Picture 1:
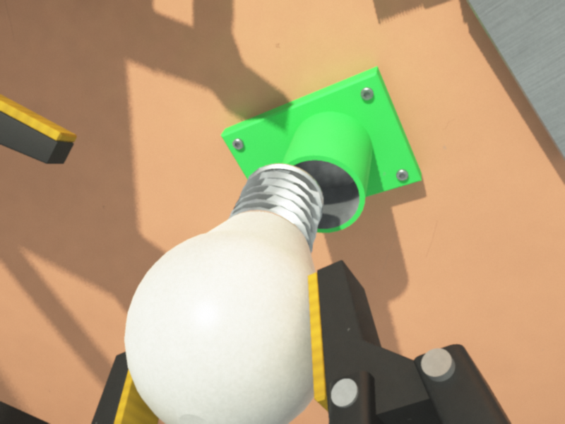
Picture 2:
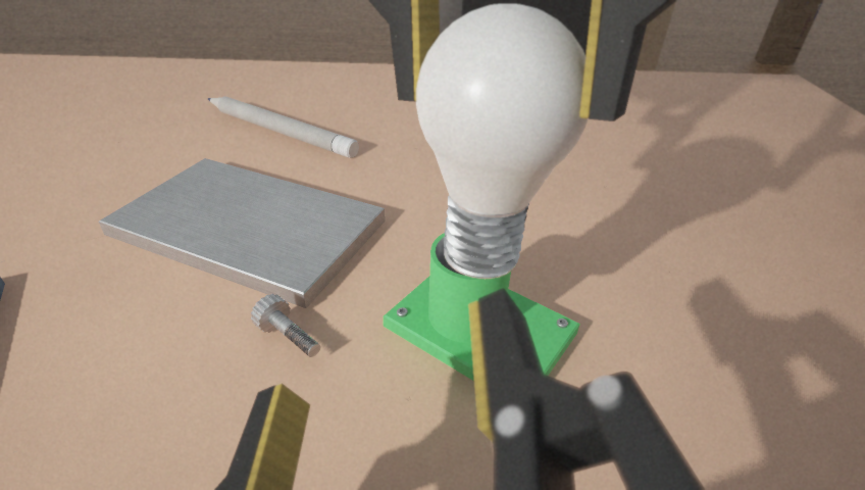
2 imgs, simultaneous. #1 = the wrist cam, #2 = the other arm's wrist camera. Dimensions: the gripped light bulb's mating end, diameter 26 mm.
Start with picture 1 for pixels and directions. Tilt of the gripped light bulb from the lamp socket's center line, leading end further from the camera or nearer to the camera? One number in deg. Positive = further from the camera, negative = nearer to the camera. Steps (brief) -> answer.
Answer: If it were straight, the gripped light bulb would be seen about 36° from end-on
It's seen about 37° from end-on
Its tail end leans 37 - 36 = 1° further from the camera, so its leading end points nearer to the camera
Final answer: -1

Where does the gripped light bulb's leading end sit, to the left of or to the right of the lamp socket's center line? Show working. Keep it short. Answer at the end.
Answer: Leading end at (284, 196), lamp socket at (318, 196)
Gap along the axis ≈ 6.4 mm
Pushed straight in, it lands at (289, 185)
Its miss has a component of 31.0 px to the left
Scale that way ≈ 3.08 px/mm
Offset = 31.0 / 3.08 = 10.1 mm
Final answer: Left
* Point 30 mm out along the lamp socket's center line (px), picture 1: (300, 255)
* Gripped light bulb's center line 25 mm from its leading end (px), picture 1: (264, 247)
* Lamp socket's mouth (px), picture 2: (471, 252)
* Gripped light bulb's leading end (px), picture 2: (480, 255)
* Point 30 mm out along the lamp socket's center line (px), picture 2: (479, 180)
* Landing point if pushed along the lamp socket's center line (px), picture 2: (478, 270)

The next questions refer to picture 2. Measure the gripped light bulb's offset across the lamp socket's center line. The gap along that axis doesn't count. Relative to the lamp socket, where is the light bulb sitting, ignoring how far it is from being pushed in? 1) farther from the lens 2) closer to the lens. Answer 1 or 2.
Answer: 2

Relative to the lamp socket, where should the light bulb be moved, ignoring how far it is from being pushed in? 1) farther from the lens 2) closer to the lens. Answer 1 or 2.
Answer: 1
